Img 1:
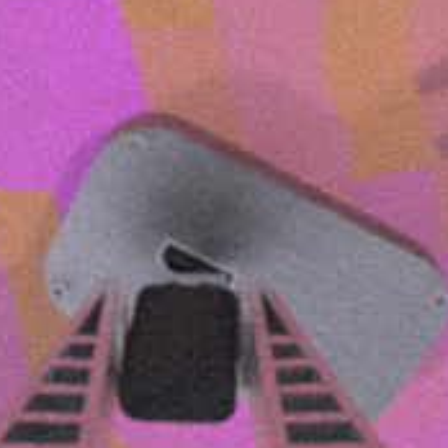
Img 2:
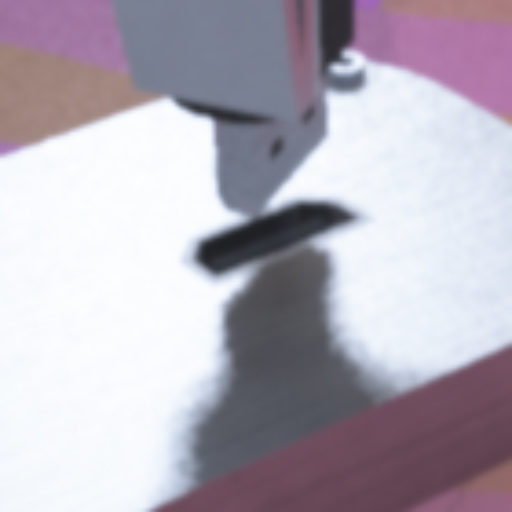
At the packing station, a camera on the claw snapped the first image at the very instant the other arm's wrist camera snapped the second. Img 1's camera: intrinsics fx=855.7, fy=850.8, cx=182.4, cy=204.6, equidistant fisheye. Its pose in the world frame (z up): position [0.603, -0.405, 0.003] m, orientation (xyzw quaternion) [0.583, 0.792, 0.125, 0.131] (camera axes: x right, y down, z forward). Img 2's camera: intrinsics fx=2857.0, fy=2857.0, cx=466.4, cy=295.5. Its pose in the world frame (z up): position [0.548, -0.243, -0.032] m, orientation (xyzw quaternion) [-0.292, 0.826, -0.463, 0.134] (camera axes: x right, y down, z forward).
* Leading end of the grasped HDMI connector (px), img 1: (189, 283)
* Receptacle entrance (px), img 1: (195, 269)
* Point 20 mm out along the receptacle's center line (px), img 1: (189, 317)
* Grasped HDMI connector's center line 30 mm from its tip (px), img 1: (179, 371)
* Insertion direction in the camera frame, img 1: [0.06, -0.35, 0.93]
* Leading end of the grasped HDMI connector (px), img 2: (268, 173)
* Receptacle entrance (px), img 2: (269, 234)
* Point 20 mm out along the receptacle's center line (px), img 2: (272, 8)
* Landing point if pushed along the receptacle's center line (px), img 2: (267, 227)
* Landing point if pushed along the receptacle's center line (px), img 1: (190, 272)
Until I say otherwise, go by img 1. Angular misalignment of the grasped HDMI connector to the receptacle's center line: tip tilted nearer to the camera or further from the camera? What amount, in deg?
Nearer, 3°
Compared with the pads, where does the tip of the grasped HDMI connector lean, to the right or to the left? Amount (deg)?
Right, 3°
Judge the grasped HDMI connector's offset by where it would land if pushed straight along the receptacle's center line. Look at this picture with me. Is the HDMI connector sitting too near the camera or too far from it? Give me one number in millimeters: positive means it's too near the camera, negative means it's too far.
-1 mm
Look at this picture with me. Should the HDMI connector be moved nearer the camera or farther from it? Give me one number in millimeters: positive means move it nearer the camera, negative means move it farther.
+1 mm
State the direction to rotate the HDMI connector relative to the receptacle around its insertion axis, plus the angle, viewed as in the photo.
clockwise, 27°
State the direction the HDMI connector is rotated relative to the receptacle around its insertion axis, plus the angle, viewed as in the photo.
counterclockwise, 27°
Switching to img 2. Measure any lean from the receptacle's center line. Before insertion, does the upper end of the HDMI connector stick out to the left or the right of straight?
left
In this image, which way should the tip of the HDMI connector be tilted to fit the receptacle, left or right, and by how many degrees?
Left, 3 degrees
